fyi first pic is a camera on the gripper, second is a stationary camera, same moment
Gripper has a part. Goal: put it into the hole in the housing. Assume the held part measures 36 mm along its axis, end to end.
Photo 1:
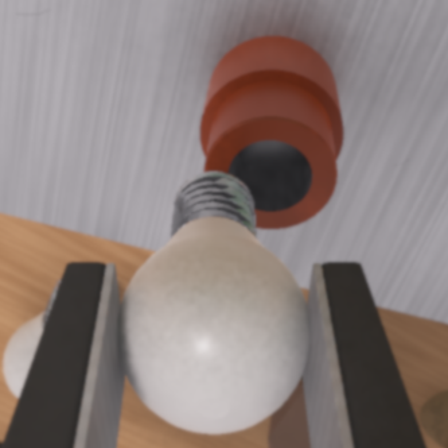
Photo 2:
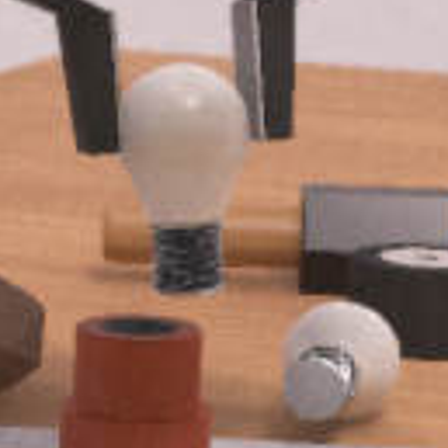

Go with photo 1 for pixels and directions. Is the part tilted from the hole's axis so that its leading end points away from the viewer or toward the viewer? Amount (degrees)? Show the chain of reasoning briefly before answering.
If it were straight, the part would be seen about 35° from end-on
It's seen about 34° from end-on
Its rear end leans 35 - 34 = 1° toward the viewer, so its leading end points away from the viewer
Answer: Away, 1°
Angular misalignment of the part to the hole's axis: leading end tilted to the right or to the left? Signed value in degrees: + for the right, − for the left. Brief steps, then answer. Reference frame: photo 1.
Leading end at [213, 203]
30 mm back along its center line: [213, 359]
If it were straight, that would be at [189, 361]
The difference has a component of 23.9 px to the right
At about 9.25 px/mm, that's 23.9 / 9.25 = 2.6 mm
Its rear end leans asin(2.6 / 30) = 5° that way, so its leading end points to the left
Answer: -5
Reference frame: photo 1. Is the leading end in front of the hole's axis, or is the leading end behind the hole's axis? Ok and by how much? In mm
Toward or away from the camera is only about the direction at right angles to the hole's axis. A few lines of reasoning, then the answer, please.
Photo 1: leading end at [213, 203], hole at [269, 177]
Photo 2: leading end at [189, 289], hole at [139, 326]
Let g be the gap along the axis, d the offset away from photo 1's camera, and s the offset to the right in photo 1
s ≈ -8.1 mm
In photo 1 it looks 4.1 mm out along the axis: 0.53 g + 0.84 d + 0.06 s = 4.1
In photo 2 it looks 6.4 mm out along the axis: 0.98 g + 0.21 d - 0.03 s = 6.4
Solving: g = 5.9 mm, d = 1.7 mm
Answer: Behind, 1.7 mm
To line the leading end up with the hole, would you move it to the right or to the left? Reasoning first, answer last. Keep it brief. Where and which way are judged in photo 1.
Leading end at [213, 203], hole at [269, 177]
Gap along the axis ≈ 5.9 mm
Pushed straight in, it lands at [217, 182]
Its miss has a component of 52.1 px to the left
Scale that way ≈ 6.46 px/mm
Offset = 52.1 / 6.46 = 8.1 mm
Answer: Right
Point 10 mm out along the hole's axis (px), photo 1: [269, 215]
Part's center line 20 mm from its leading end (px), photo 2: [183, 167]
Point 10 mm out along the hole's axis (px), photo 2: [141, 265]
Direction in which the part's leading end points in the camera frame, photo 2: [0.07, 0.97, 0.24]
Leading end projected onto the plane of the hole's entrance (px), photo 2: [187, 324]
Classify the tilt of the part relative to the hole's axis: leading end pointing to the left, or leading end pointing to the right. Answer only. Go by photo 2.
Right
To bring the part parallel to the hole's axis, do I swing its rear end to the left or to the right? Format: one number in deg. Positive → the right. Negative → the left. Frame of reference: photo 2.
5
